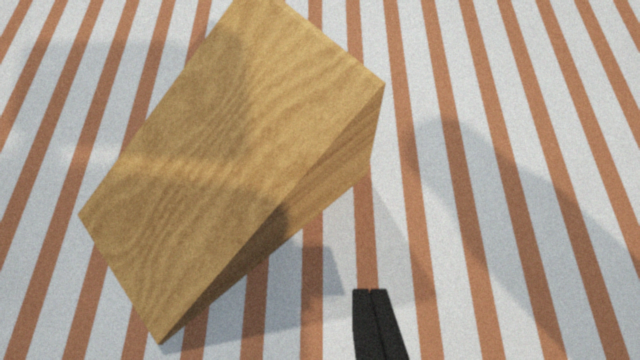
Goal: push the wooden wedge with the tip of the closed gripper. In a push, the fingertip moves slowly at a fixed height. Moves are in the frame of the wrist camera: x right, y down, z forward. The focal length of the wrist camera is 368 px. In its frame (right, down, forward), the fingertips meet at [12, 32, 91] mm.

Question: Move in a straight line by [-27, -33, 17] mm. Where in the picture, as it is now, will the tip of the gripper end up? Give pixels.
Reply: [268, 175]

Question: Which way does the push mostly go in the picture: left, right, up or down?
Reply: up

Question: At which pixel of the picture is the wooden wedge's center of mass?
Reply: [246, 151]

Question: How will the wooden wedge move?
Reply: It slides along with almost no turn.
